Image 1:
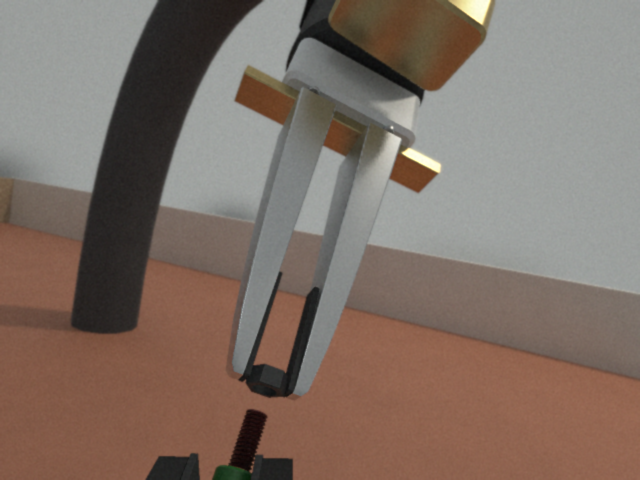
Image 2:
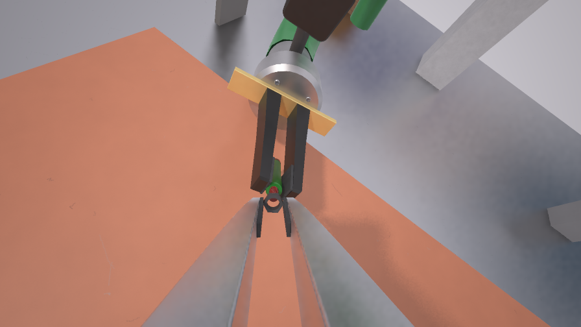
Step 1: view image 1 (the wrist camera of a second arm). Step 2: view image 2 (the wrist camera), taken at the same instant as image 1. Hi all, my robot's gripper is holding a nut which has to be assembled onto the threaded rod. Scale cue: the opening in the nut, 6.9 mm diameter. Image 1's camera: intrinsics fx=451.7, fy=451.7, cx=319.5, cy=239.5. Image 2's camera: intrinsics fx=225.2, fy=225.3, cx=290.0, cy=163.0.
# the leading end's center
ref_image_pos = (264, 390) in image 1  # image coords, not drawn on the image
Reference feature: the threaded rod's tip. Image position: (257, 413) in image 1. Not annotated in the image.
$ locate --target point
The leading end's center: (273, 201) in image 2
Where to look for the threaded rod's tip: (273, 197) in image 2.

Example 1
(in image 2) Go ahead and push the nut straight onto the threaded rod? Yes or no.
Yes. It's lined up and straight, so push it straight on.

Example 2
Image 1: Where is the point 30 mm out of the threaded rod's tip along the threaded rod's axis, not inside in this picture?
(289, 313)

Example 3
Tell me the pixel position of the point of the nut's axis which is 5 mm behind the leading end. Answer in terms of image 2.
(273, 204)

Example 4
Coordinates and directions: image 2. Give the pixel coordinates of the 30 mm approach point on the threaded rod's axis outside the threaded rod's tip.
(272, 218)

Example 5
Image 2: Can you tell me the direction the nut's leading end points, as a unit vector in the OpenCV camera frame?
[-0.08, -0.17, 0.98]

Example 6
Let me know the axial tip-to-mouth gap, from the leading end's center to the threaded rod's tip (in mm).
6.1

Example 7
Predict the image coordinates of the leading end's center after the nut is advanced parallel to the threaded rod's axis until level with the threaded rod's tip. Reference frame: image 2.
(273, 197)

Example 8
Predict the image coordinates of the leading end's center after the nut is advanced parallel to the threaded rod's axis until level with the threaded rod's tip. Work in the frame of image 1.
(257, 413)
